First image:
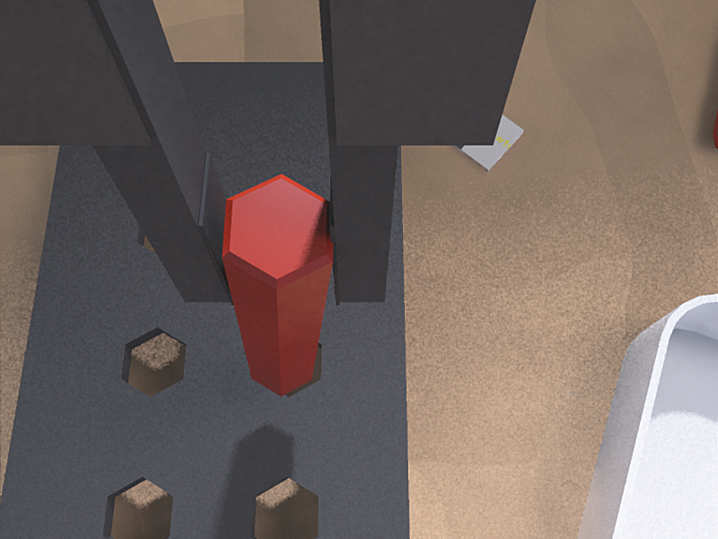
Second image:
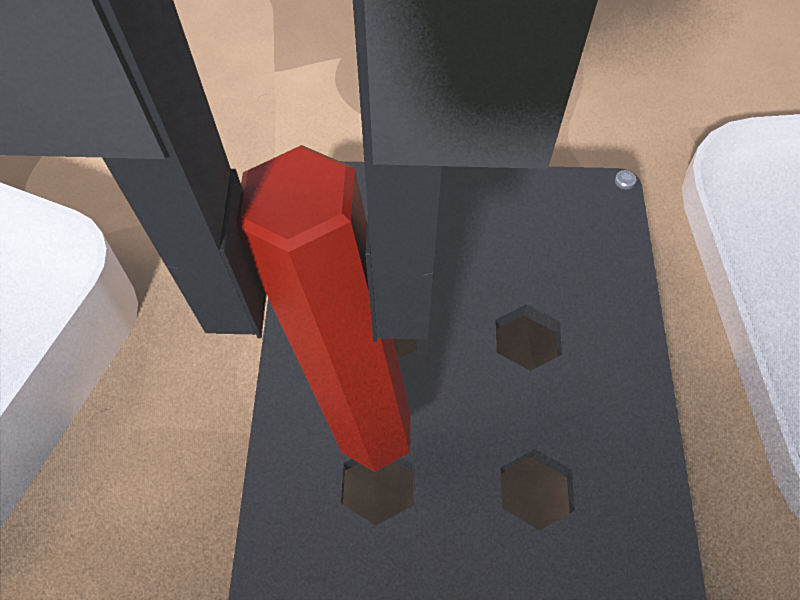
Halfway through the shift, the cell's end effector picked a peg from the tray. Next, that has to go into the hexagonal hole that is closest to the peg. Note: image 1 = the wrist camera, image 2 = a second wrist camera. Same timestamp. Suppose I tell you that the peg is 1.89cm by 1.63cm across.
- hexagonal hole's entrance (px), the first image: (290, 361)
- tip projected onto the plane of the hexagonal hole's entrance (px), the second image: (379, 464)
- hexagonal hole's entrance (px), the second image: (378, 483)
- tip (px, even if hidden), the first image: (282, 363)
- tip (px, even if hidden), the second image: (377, 435)
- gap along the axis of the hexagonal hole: 22.0 mm
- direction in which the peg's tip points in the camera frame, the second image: [0.09, 0.50, 0.86]
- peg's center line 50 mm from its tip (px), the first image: (281, 312)

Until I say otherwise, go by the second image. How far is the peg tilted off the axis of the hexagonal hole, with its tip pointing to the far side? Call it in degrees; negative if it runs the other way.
-1
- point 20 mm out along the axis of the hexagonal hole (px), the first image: (284, 346)
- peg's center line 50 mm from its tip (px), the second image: (345, 342)

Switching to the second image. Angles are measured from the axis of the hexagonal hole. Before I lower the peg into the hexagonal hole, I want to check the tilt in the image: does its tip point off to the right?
Yes

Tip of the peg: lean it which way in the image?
Left
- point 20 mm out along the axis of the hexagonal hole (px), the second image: (376, 459)
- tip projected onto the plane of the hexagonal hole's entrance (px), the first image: (289, 378)

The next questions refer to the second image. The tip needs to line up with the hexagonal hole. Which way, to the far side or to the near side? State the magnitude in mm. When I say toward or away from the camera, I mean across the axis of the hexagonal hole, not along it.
near side, 5.3 mm
